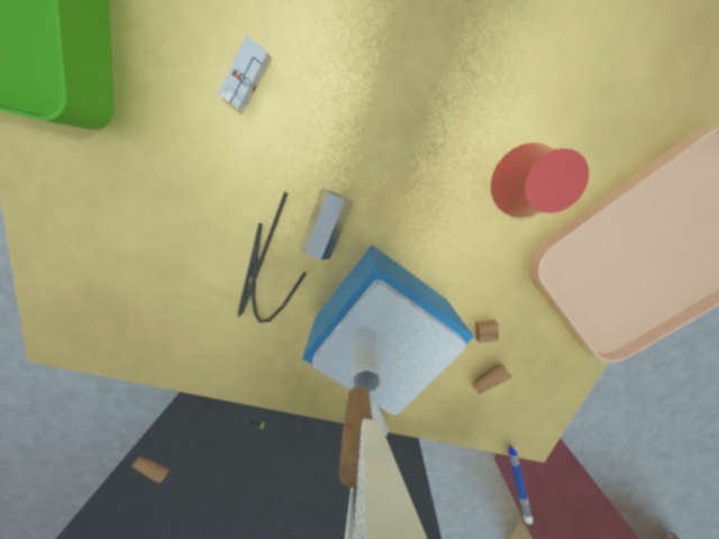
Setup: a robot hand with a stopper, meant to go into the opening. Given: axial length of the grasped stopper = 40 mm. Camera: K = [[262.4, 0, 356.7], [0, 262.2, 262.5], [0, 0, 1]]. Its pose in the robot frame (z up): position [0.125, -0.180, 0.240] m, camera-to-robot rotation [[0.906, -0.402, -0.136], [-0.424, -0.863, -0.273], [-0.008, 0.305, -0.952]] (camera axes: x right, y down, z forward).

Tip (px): (358, 394)
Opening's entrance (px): (366, 381)
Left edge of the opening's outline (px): (353, 381)
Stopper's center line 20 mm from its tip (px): (358, 429)
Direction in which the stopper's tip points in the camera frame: [0.01, -0.33, 0.94]
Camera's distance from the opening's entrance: 16.4 cm
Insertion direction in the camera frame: [0.01, -0.31, 0.95]
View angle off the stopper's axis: 46 degrees
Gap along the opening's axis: 0.0100 m
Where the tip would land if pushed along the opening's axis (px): (358, 380)
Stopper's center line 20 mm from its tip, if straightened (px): (358, 428)
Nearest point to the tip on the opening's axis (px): (366, 395)

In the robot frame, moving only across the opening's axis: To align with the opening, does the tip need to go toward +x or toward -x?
+x

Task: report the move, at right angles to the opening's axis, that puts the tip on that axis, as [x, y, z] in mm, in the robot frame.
[3.6, -2.5, 0.0]

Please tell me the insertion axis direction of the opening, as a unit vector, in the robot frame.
[0.00, 0.00, -1.00]

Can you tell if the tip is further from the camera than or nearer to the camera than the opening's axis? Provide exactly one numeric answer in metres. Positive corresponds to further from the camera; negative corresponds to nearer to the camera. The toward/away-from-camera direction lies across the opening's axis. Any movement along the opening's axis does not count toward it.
-0.0008

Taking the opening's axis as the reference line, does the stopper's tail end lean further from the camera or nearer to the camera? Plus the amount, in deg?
2 degrees further
